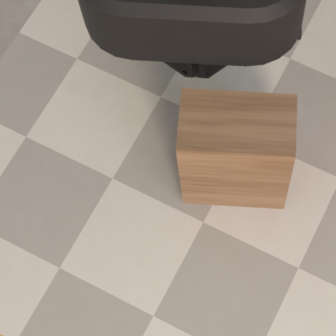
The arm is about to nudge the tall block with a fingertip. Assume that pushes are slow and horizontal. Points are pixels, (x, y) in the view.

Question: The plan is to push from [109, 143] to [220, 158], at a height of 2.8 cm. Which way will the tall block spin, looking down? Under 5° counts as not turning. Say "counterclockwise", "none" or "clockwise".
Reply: none

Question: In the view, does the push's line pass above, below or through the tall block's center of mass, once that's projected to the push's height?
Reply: Through it

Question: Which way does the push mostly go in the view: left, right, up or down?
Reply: right
